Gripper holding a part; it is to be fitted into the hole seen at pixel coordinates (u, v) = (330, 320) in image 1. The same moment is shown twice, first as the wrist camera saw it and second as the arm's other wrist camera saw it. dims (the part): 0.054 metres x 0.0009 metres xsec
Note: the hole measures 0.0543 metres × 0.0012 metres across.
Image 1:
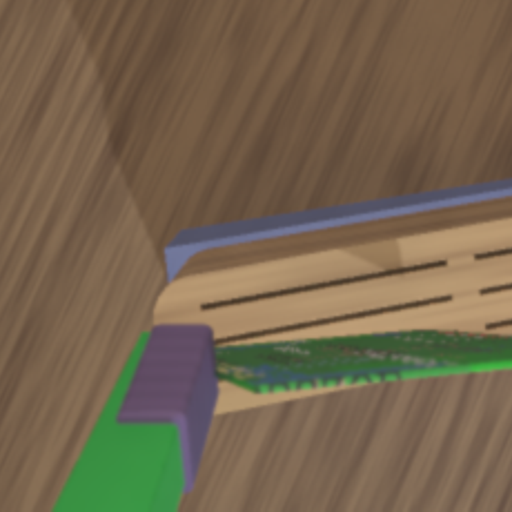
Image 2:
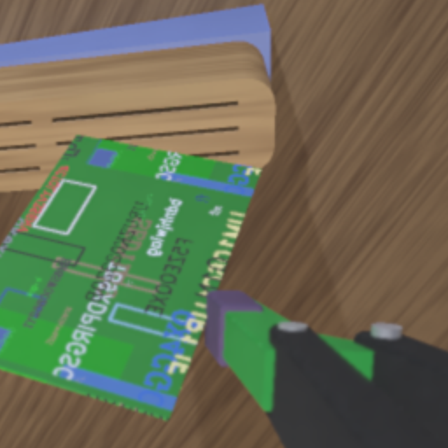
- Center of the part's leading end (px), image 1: [301, 341]
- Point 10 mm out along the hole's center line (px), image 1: [331, 331]
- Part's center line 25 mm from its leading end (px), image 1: [335, 346]
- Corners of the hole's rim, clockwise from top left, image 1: [209, 340], [446, 295], [447, 301], [210, 346]
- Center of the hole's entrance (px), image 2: [144, 136]
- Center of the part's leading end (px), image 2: [165, 151]
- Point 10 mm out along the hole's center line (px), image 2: [143, 150]
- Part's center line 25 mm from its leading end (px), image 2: [137, 205]
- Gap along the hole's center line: 0.012 m
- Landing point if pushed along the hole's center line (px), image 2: [166, 134]
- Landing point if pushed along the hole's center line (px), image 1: [301, 326]
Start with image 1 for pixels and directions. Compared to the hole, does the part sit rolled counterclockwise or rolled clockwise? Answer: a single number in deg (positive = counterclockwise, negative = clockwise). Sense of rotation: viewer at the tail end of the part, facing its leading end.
-8
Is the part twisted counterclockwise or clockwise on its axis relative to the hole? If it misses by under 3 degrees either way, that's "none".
Clockwise
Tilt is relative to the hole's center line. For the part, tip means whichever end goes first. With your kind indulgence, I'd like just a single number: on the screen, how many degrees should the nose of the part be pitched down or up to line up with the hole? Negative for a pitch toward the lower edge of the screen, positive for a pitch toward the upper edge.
+11°
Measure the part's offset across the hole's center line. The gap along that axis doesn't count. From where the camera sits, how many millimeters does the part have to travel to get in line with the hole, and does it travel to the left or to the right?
6 mm, to the right
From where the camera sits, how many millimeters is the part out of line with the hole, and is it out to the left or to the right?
6 mm, to the left
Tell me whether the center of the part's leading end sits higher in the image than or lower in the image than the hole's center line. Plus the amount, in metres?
0.001 m lower
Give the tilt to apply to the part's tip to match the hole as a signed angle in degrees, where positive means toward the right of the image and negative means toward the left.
+15°
